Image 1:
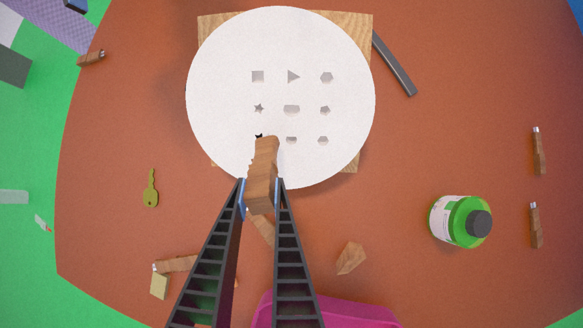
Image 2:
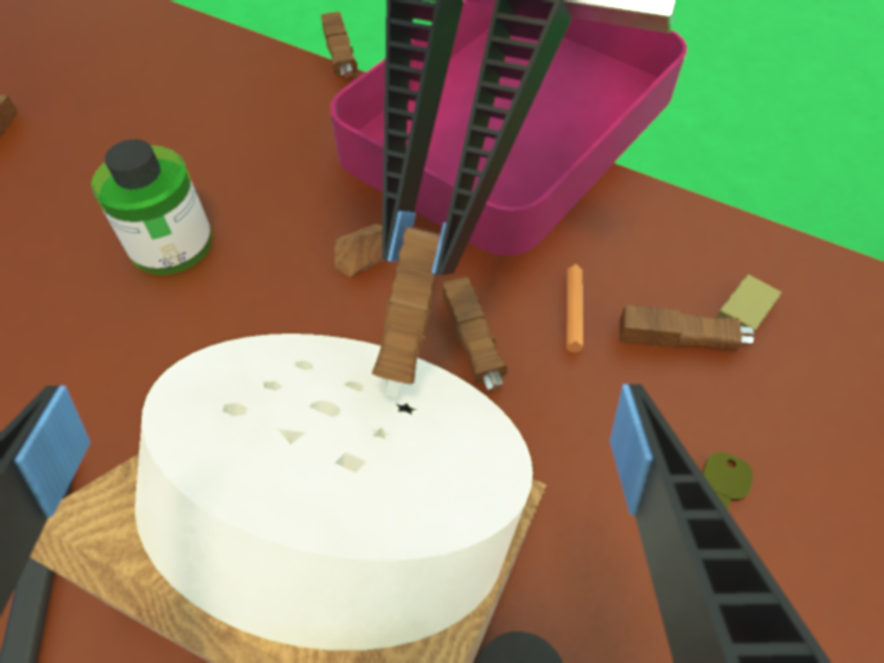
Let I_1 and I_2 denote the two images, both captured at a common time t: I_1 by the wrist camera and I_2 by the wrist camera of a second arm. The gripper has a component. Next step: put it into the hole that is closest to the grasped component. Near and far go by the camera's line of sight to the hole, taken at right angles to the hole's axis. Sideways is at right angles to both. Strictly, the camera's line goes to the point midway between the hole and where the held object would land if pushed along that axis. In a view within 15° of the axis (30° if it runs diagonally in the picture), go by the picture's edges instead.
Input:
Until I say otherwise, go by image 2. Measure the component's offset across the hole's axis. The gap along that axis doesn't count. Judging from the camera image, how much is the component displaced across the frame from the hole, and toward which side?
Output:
7 mm toward the left
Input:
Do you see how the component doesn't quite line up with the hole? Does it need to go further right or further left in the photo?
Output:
It needs to go further right.
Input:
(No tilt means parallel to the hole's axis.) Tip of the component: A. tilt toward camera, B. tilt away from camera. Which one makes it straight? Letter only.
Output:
B
